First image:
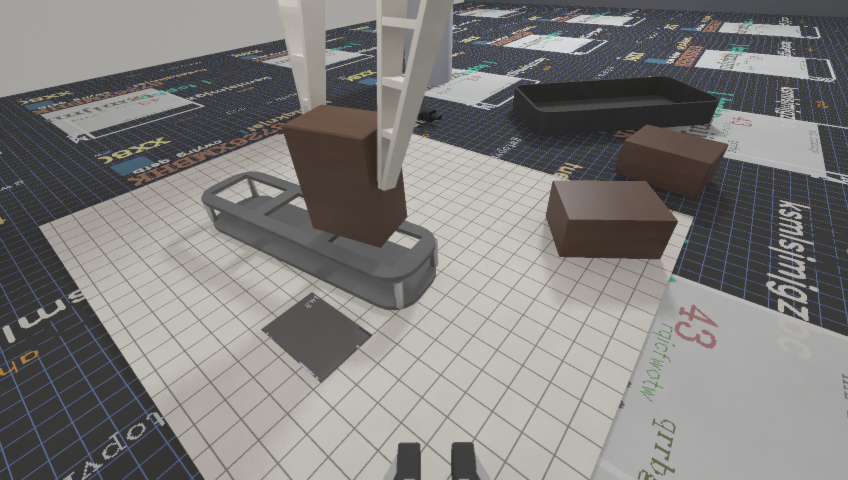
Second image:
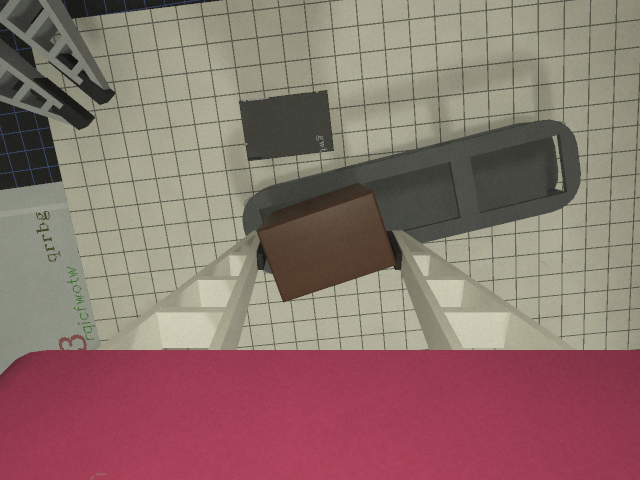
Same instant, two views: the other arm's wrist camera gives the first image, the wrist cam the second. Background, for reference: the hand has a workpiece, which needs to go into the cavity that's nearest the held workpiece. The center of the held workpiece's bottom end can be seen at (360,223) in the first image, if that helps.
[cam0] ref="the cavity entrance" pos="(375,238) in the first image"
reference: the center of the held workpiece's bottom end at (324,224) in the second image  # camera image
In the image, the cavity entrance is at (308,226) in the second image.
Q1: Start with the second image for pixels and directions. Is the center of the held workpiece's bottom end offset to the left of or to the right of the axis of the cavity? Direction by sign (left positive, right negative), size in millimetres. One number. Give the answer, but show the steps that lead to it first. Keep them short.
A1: Leading end at (324,224), cavity at (308,226)
Gap along the axis ≈ 8.1 mm
Pushed straight in, it lands at (324,221)
Its miss has a component of 16.0 px right
Scale that way ≈ 1.87 px/mm
Offset = 16.0 / 1.87 = 8.6 mm
Answer: -8.6

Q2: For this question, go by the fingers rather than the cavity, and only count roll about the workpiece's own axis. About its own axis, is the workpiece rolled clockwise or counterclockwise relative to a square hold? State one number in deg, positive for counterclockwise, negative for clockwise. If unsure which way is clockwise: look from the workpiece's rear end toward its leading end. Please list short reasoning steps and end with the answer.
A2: Across its leading end, its midline runs from (284,237) to (365,210)
Square in the fingers, that would run from (281,224) to (367,224)
So it's rolled about 19° counterclockwise
Answer: 19

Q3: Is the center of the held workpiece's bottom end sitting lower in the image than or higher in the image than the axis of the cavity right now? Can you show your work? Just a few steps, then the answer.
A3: Leading end at (324,224), cavity at (308,226)
Gap along the axis ≈ 8.1 mm
Pushed straight in, it lands at (324,221)
Its miss has a component of 4.6 px toward the top of the picture
Scale that way ≈ 1.85 px/mm
Offset = 4.6 / 1.85 = 2.5 mm
Answer: Higher

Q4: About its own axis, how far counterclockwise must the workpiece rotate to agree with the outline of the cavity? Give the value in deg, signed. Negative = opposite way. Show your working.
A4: Across its leading end, its midline runs from (284,237) to (365,210)
Matched to the cavity, that would run from (283,234) to (366,213)
So it's rolled about 5° counterclockwise
Answer: -5
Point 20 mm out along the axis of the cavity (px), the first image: (370,210)
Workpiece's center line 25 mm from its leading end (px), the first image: (353,186)
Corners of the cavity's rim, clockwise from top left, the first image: (327,241), (360,214), (422,236), (392,267)
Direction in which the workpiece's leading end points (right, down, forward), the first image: [0.06, 0.79, 0.61]
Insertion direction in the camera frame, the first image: [0.03, 0.80, 0.60]
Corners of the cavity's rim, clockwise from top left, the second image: (259,209), (343,188), (356,242), (274,262)
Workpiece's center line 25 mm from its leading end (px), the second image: (325,232)
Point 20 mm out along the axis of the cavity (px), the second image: (307,233)
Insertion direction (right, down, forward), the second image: [0.01, -0.21, 0.98]
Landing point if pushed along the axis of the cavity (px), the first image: (362,234)

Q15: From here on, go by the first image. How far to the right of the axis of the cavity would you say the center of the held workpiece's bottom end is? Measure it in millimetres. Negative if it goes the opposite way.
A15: -6.7
